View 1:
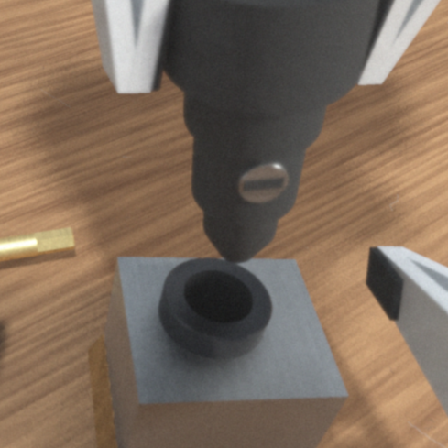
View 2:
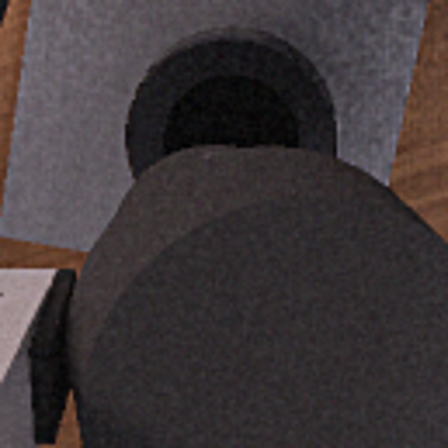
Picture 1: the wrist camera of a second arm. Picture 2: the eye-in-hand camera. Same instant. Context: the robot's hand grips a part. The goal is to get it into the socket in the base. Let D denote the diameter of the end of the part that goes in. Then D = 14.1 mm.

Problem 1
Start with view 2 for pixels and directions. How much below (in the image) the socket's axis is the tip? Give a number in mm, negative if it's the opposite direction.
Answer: 4.7

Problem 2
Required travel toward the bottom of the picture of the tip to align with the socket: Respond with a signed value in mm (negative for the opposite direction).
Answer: -4.7

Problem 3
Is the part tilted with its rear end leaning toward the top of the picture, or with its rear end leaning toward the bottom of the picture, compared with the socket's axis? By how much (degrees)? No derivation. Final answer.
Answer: up, 1 degree

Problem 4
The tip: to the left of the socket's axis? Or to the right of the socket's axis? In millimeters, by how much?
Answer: left, 4.0 mm

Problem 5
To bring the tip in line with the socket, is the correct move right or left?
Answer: right

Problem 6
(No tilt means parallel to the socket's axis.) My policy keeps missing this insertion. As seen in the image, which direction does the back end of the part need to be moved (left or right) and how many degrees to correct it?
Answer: Left, 10 degrees

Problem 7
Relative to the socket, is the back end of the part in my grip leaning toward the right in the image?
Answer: Yes

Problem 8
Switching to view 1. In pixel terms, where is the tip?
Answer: (236, 249)

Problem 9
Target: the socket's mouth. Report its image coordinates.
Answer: (218, 295)

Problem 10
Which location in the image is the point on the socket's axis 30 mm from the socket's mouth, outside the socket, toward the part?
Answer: (258, 177)

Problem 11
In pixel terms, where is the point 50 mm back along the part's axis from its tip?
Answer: (264, 14)

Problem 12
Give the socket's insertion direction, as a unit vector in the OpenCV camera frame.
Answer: [-0.18, 0.69, 0.70]

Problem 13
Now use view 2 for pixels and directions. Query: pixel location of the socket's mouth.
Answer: (231, 141)

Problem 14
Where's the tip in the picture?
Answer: (189, 203)

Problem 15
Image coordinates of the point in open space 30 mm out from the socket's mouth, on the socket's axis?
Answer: (221, 215)

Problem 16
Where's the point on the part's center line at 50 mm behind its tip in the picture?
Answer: (277, 365)

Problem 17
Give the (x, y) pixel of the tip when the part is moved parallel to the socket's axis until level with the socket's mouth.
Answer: (193, 184)

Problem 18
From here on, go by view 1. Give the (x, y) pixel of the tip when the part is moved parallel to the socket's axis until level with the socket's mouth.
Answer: (227, 276)
